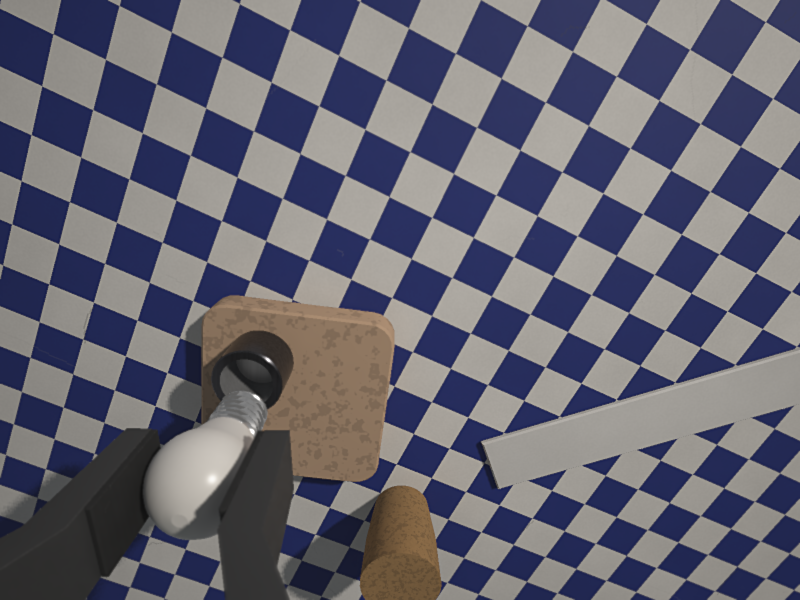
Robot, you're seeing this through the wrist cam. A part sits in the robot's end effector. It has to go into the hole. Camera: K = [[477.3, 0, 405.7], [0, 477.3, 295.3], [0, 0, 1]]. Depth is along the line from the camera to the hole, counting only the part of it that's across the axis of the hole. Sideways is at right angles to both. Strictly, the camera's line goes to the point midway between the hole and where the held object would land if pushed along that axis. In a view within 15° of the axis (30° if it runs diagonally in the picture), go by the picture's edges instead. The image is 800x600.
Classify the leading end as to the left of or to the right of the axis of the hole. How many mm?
Right, 3.4 mm

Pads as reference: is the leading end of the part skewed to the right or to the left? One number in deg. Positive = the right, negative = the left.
0

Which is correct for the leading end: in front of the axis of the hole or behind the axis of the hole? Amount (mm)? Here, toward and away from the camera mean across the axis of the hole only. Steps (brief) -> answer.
Leading end at x=243, y=410, hole at x=246, y=383
Gap along the axis ≈ 5.1 mm
Pushed straight in, it lands at x=249, y=401
Its miss has a component of 14.3 px away from the viewer
Scale that way ≈ 2.98 px/mm
Offset = 14.3 / 2.98 = 4.8 mm
Answer: Behind, 4.8 mm

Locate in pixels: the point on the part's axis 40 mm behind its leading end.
x=181, y=518

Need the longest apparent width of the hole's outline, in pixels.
54 px

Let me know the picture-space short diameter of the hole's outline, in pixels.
46 px

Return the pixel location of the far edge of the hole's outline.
x=234, y=402

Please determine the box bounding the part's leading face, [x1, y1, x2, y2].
[220, 389, 267, 431]

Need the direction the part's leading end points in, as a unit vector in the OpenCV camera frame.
[0.00, -0.32, 0.95]
